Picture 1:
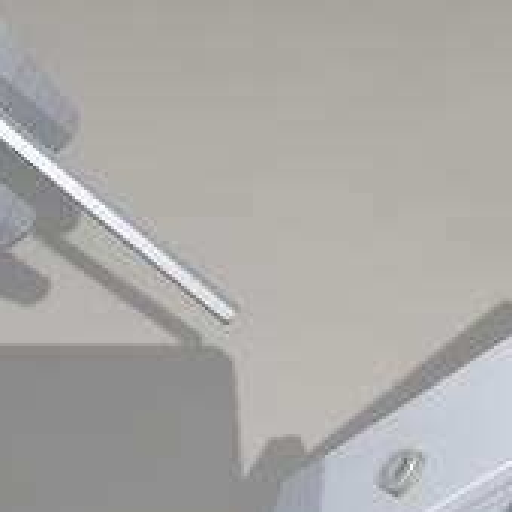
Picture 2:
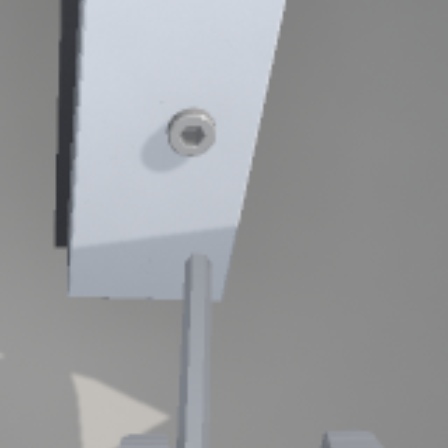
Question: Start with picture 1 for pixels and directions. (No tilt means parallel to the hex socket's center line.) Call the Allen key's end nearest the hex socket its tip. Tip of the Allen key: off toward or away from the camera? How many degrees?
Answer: Toward, 6°

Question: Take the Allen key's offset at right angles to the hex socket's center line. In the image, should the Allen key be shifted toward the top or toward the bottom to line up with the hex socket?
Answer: Toward the bottom

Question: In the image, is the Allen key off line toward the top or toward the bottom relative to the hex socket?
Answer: Toward the top

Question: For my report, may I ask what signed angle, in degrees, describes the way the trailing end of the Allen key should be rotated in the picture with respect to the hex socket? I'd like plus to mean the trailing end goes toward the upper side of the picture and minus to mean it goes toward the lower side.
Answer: -4°
